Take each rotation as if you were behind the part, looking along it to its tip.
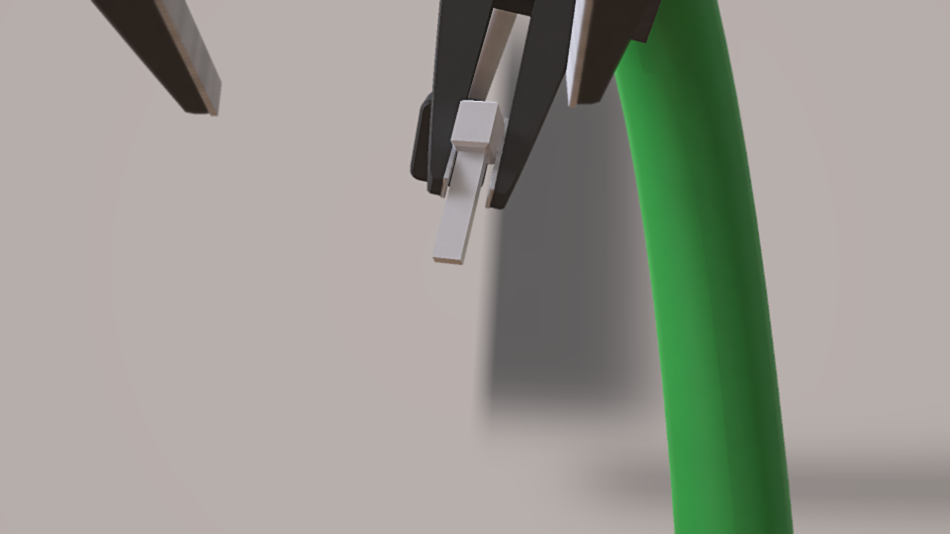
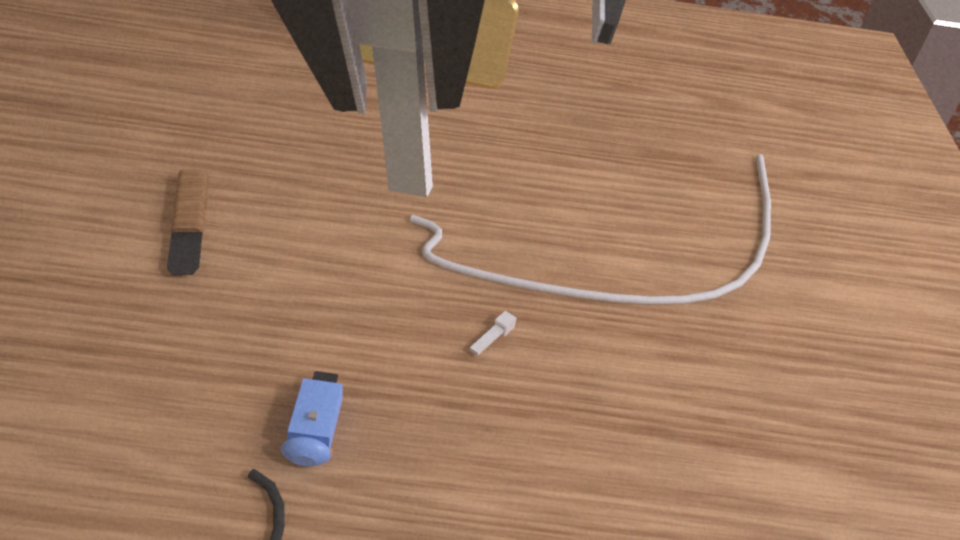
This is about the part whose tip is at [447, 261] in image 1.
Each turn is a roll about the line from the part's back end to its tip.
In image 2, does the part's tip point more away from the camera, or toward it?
away

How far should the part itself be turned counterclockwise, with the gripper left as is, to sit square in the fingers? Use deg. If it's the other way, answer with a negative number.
18
